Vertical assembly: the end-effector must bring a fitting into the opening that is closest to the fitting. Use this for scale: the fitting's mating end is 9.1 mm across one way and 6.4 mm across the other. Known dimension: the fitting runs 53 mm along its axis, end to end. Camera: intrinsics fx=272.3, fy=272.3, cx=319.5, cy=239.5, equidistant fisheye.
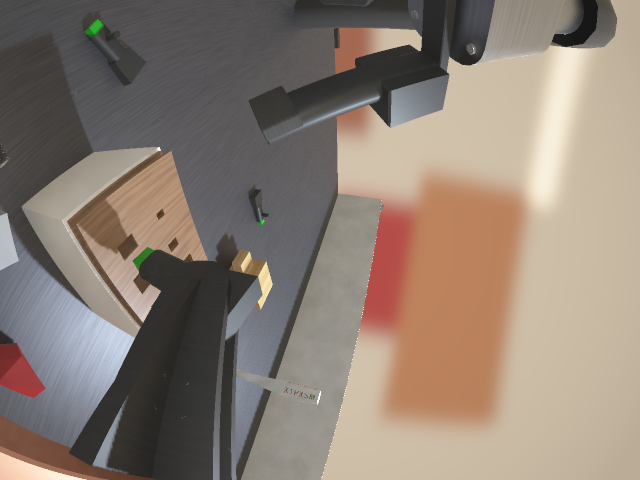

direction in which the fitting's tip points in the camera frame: [-0.92, -0.26, 0.30]
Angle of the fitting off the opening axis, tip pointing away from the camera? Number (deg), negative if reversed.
4
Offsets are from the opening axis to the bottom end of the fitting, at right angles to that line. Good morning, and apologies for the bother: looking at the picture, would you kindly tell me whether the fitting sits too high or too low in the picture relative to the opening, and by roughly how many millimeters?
Too low, by 3 mm
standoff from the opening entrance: 9 mm
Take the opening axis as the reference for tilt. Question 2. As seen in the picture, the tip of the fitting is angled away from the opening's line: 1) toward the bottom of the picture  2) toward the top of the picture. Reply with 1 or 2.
2
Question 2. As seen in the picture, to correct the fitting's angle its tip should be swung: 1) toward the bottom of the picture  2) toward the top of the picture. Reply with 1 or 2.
1
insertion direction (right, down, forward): [-0.97, -0.16, 0.21]
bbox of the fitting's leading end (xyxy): [132, 247, 152, 271]
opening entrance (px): [128, 246]
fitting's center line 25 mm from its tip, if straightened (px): [186, 272]
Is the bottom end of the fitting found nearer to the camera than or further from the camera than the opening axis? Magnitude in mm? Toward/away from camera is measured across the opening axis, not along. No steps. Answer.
3 mm further
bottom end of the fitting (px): [142, 259]
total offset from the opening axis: 4 mm
